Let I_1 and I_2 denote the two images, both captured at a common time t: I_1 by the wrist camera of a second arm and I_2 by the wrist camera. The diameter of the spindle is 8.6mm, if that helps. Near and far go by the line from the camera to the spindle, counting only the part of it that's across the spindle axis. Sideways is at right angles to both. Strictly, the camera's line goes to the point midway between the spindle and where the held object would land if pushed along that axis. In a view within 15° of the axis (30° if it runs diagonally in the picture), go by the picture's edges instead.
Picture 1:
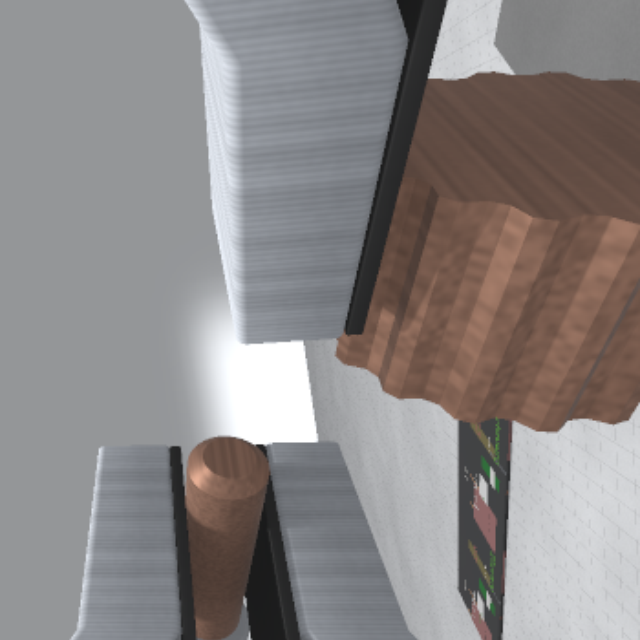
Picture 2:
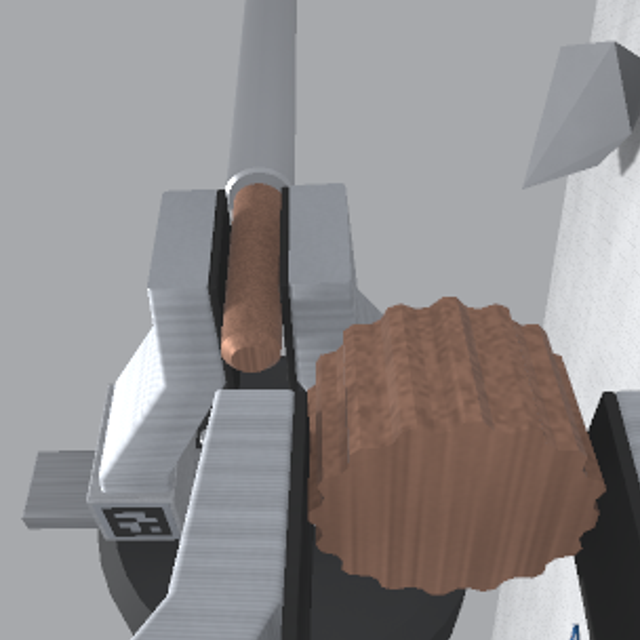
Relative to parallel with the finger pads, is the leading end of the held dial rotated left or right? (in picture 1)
left

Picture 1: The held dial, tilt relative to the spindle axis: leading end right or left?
right

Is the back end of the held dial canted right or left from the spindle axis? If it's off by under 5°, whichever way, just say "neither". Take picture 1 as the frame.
neither

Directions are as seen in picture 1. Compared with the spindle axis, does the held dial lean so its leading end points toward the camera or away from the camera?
toward

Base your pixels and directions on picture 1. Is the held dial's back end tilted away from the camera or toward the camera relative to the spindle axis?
away

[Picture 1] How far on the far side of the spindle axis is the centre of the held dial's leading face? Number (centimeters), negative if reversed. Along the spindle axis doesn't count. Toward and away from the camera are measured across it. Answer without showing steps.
1.5

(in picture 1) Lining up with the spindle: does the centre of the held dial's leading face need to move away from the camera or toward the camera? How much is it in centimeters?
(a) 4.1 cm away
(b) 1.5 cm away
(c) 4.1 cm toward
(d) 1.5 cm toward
d
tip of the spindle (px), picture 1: (229, 457)
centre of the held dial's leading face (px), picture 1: (481, 321)
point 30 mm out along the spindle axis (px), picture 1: (263, 203)
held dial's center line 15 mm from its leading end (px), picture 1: (539, 169)
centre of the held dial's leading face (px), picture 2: (433, 394)
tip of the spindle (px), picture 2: (250, 360)
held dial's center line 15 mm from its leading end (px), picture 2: (449, 495)
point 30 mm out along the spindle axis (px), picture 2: (239, 557)
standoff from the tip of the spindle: 1.2 cm
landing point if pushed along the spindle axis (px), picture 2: (424, 322)
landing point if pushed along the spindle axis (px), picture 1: (443, 406)

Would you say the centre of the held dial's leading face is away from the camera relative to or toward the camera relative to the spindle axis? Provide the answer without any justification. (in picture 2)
toward

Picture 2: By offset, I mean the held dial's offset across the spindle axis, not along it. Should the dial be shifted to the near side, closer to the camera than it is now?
No
